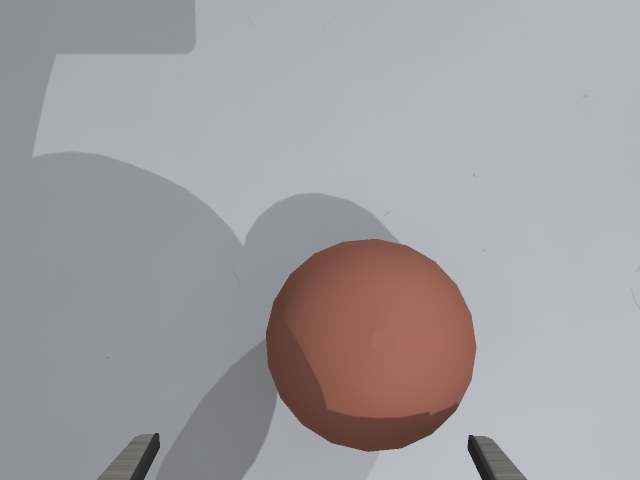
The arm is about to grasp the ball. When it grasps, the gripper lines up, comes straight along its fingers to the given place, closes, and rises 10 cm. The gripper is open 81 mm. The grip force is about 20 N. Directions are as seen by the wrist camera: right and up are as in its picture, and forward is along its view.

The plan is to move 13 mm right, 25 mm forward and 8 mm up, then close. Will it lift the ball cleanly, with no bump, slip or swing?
No.

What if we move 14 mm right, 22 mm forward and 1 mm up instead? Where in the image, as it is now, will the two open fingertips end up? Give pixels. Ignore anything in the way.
[228, 404] and [488, 406]

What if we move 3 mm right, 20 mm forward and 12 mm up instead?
[193, 371] and [457, 373]
